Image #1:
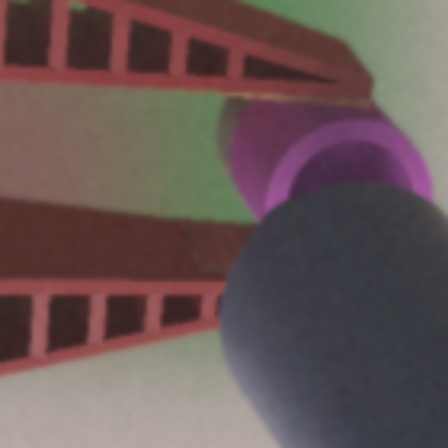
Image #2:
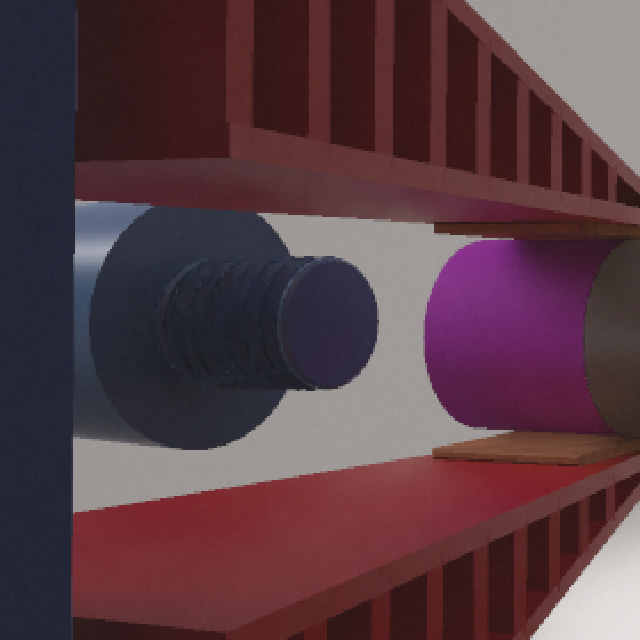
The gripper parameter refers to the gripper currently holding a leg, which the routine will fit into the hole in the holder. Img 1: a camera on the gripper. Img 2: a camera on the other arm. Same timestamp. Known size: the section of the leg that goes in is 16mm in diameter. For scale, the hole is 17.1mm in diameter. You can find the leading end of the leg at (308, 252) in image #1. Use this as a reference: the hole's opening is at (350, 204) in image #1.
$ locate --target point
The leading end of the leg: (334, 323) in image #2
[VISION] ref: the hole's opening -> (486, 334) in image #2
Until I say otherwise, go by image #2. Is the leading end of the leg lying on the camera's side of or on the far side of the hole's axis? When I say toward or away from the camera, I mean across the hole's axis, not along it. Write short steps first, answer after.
Image #2: tip at (334, 323), hole at (486, 334)
Image #1: tip at (308, 252), hole at (350, 204)
Let g be the gap along the axis, d the offset away from image #2's camera, and s the offset downward in image #2
s ≈ -0.9 mm
In image #2 it looks 16.9 mm out along the axis: 0.8 g - 0.6 d = 16.9
In image #1 it looks 1.2 mm out along the axis: 0.43 g + 0.6 d - 0.67 s = 1.2
Solving: g = 14.2 mm, d = -9.2 mm
Final answer: camera's side
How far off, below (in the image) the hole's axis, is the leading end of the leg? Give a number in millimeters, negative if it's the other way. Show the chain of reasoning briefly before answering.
Tip at (334, 323), hole at (486, 334)
Gap along the axis ≈ 14.2 mm
Pushed straight in, it lands at (435, 325)
Its miss has a component of 8.0 px up in the image
Scale that way ≈ 8.65 px/mm
Offset = 8.0 / 8.65 = 0.9 mm
Final answer: -0.9
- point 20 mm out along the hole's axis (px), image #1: (396, 262)
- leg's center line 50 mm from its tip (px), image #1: (435, 430)
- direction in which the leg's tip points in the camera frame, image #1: [-0.33, -0.51, 0.79]
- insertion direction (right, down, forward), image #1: [-0.33, -0.52, 0.79]
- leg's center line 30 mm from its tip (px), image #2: (142, 321)
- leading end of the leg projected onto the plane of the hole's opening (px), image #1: (280, 211)
